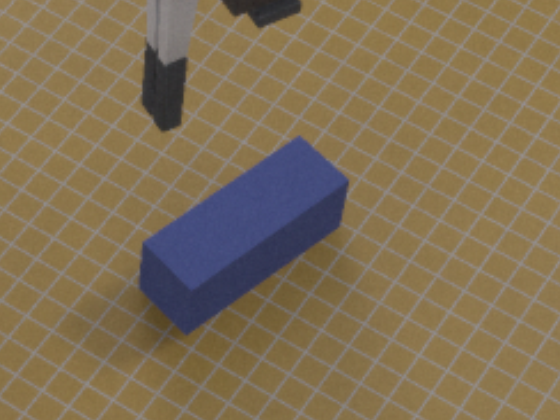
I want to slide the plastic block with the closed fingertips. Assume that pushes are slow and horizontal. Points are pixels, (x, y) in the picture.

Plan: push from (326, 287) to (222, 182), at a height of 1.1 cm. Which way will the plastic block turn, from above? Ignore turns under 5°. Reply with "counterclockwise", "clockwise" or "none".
counterclockwise
